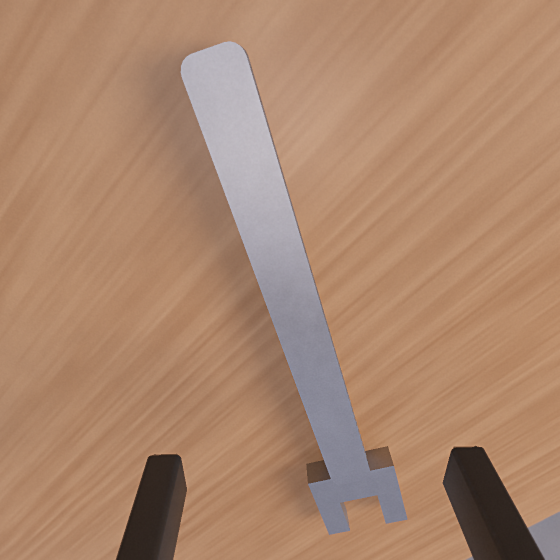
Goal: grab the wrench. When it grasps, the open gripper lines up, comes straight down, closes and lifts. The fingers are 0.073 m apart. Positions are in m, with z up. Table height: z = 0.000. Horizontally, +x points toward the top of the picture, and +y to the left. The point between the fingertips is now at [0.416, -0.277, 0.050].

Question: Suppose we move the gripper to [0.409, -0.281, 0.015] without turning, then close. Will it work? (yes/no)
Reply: no

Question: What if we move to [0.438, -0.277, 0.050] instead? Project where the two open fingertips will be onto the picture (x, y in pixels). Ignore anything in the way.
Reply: [176, 411] and [460, 404]

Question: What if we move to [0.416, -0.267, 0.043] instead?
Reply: [155, 450] and [403, 444]
